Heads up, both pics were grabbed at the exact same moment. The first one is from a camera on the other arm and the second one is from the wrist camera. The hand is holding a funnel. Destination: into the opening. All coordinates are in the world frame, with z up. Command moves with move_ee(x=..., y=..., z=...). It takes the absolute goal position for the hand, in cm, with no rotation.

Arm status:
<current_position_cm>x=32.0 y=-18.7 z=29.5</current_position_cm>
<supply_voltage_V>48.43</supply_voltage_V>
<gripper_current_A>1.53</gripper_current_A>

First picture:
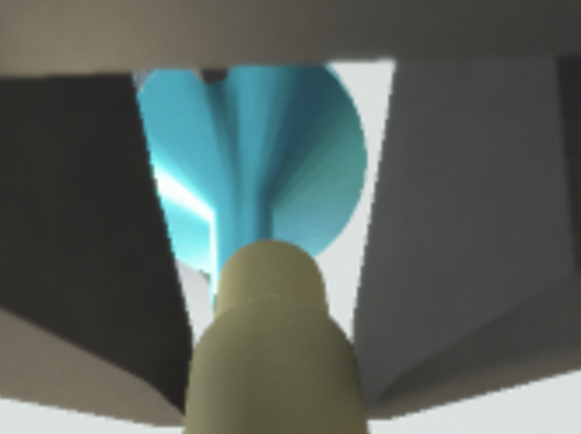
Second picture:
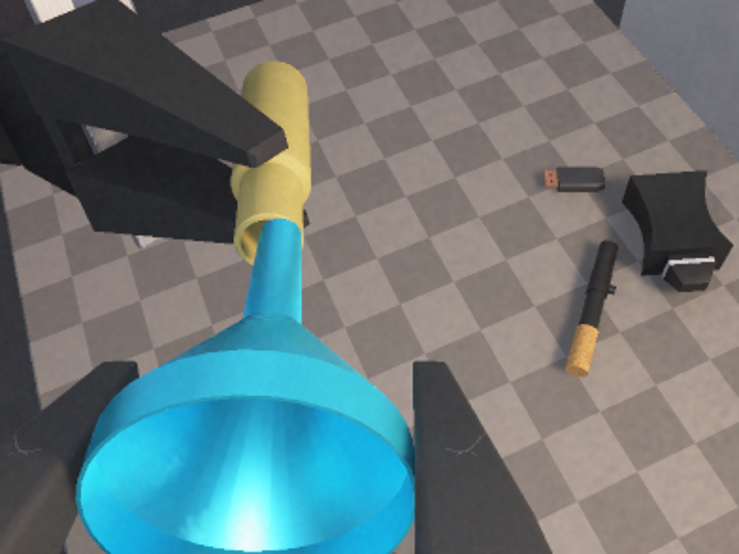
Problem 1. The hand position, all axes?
x=32.0 y=-18.7 z=29.5
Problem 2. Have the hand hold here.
move_ee(x=32.0, y=-18.7, z=29.5)
